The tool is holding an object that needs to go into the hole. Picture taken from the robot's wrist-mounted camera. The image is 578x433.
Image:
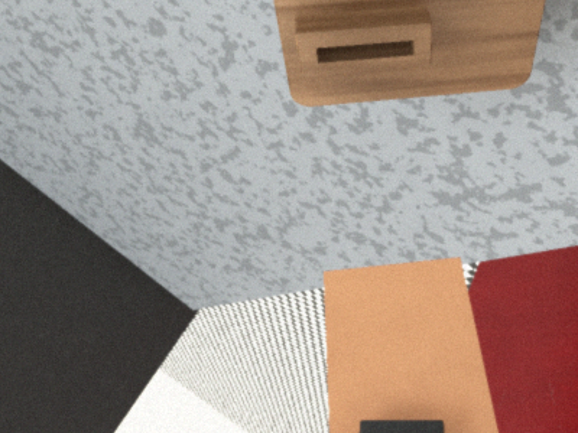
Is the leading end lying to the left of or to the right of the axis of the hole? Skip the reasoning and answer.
left
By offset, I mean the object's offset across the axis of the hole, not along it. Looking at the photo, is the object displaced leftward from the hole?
Yes
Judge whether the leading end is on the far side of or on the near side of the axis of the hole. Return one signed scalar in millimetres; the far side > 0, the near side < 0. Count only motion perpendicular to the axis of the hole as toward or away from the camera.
-3.6
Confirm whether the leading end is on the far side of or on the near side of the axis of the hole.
near side
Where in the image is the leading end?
[392, 269]
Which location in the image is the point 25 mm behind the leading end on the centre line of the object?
[407, 390]
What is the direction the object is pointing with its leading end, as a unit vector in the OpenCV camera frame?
[-0.12, -0.72, 0.69]
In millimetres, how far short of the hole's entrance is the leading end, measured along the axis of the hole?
76.9 mm
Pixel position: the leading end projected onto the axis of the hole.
[397, 278]
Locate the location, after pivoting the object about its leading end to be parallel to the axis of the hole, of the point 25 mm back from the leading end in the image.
[408, 390]
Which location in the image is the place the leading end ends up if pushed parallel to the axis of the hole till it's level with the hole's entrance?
[362, 42]
